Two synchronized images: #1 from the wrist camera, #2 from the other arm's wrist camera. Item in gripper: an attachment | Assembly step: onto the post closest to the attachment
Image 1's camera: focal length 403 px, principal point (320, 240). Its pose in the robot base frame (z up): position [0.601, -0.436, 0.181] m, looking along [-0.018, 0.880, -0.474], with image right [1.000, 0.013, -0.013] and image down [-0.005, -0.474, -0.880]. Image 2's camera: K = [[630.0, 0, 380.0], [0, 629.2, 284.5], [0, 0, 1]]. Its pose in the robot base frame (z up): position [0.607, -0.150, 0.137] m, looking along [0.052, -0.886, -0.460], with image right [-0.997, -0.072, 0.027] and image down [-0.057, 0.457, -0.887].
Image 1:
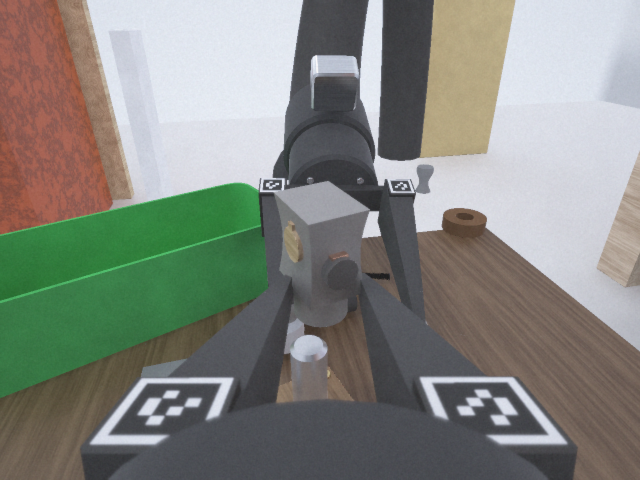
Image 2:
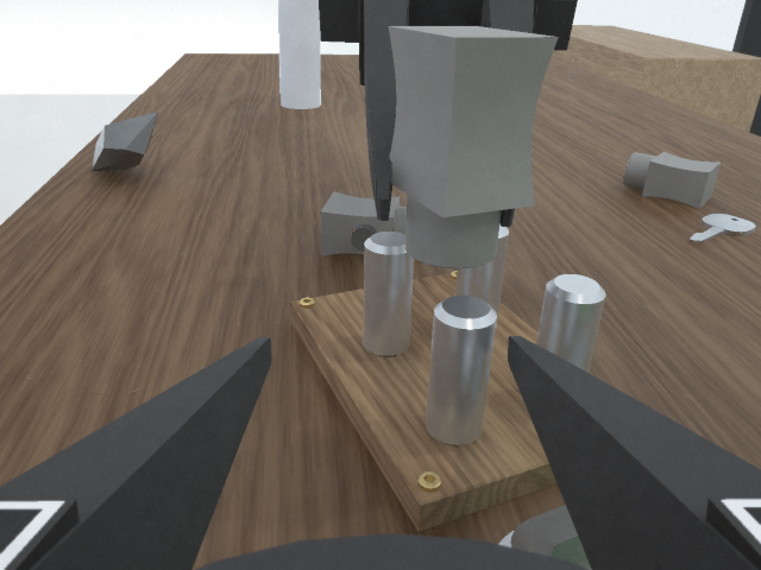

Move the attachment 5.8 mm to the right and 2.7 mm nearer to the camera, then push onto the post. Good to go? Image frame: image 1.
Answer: Not yet. That move goes the wrong way. Shift the attachment 5.8 mm to the left and 2.7 mm nearer to the camera. Then guide it straight on.
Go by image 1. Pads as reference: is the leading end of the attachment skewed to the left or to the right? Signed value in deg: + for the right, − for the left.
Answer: 0
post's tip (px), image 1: (308, 344)
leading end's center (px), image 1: (320, 309)
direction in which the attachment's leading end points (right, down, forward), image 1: [0.01, 0.87, 0.50]
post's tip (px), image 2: (466, 306)
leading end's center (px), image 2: (450, 250)
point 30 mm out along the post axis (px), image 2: (476, 201)
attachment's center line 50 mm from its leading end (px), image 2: (467, 39)
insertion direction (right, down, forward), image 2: [-0.03, 0.89, 0.46]
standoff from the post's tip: 17.6 mm
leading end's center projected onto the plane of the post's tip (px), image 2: (445, 310)
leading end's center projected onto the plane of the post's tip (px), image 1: (321, 340)
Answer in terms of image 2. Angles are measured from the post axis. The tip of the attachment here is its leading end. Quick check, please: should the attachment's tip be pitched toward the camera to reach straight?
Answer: No
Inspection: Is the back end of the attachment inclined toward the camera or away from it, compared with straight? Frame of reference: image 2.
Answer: The back end is inclined 2° away from the camera.
